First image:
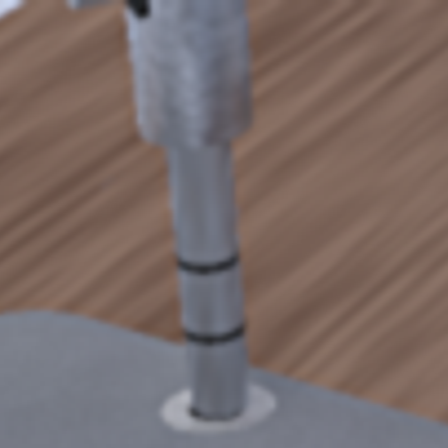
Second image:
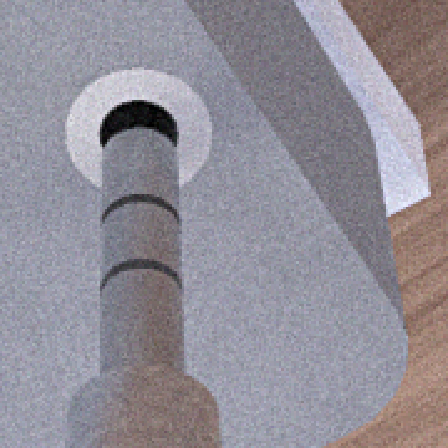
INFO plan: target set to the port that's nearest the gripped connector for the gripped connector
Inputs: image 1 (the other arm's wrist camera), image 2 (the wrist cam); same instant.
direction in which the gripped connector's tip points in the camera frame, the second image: [-0.02, -0.82, 0.58]

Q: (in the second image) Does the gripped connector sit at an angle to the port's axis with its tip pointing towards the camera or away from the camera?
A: towards

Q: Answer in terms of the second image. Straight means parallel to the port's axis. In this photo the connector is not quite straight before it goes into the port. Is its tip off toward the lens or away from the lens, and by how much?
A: Toward the lens, 3°
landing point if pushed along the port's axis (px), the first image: x=222, y=413
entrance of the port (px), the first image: x=218, y=407
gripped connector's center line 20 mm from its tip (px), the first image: x=205, y=225
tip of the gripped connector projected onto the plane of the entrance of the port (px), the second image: x=139, y=151
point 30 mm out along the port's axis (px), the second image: x=141, y=384

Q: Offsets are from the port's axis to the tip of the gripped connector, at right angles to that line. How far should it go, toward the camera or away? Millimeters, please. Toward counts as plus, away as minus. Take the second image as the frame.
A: +1.6 mm

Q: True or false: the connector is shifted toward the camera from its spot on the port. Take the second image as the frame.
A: False

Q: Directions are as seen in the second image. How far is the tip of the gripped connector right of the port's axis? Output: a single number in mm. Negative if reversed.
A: 0.0
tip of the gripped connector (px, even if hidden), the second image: x=139, y=153
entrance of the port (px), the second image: x=138, y=134
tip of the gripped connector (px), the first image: x=221, y=410
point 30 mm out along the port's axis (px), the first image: x=188, y=116
